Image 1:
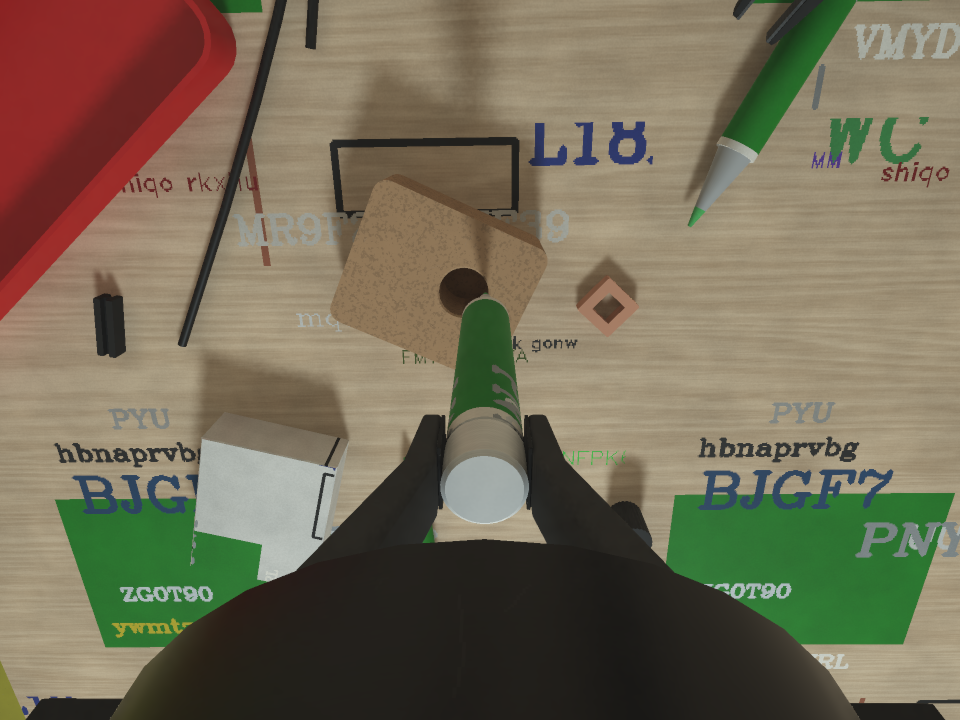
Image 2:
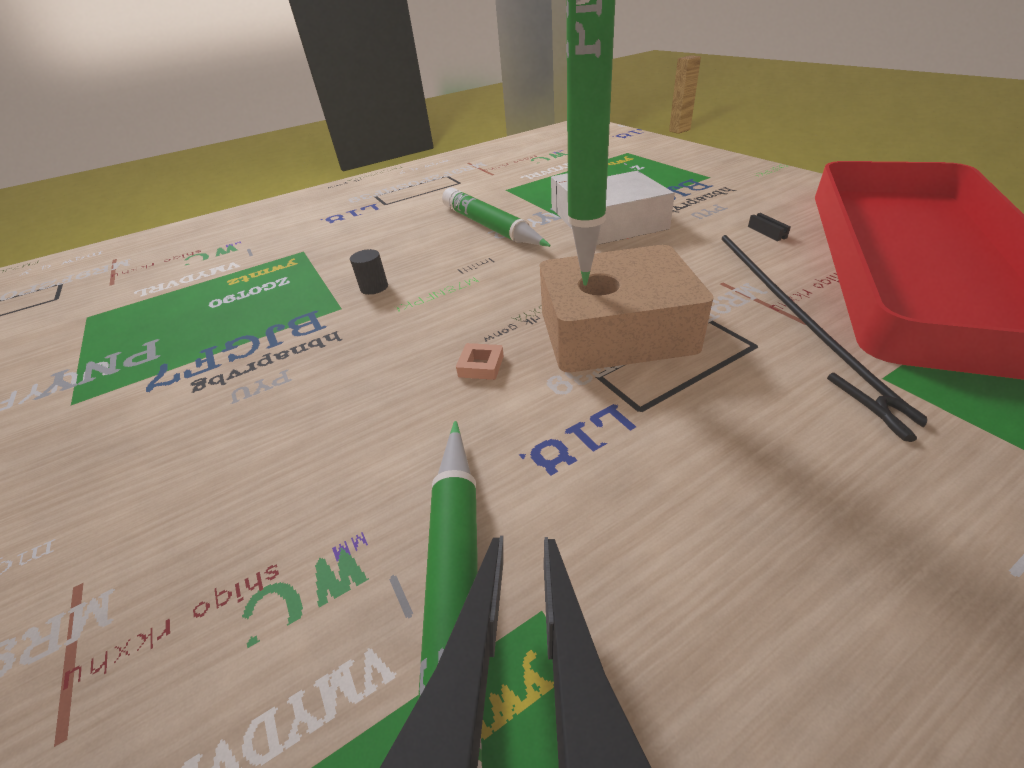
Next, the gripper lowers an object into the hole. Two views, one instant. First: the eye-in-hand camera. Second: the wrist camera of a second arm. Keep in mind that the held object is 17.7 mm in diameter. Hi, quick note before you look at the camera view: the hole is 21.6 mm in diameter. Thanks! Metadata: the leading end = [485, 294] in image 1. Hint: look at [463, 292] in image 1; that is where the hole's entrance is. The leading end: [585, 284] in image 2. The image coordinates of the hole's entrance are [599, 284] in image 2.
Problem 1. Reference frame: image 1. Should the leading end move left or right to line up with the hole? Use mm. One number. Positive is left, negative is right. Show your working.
Leading end at [485, 294], hole at [463, 292]
Gap along the axis ≈ 3.0 mm
Pushed straight in, it lands at [485, 292]
Its miss has a component of 21.8 px right
Scale that way ≈ 2.3 px/mm
Offset = 21.8 / 2.3 = 9.5 mm
Final answer: +9.5

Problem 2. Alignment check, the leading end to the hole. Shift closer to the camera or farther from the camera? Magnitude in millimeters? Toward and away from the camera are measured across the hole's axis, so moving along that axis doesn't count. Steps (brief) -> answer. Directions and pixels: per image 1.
Image 1: leading end at [485, 294], hole at [463, 292]
Image 2: leading end at [585, 284], hole at [599, 284]
Let g be the gap along the axis, d the offset away from image 1's camera, and s the offset to the right in image 1
s ≈ 9.5 mm
In image 1 it looks -0.5 mm out along the axis: 0.26 g + 0.96 d - 0.07 s = -0.5
In image 2 it looks -0.4 mm out along the axis: 0.87 g + 0.4 d - 0.29 s = -0.4
Solving: g = 3.0 mm, d = -0.6 mm
Final answer: Farther, 0.6 mm
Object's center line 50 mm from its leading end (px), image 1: [485, 332]
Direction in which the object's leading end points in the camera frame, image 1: [0.01, -0.37, 0.93]
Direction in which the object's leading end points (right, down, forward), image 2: [0.08, 0.75, 0.66]
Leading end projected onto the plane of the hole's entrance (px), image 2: [585, 289]
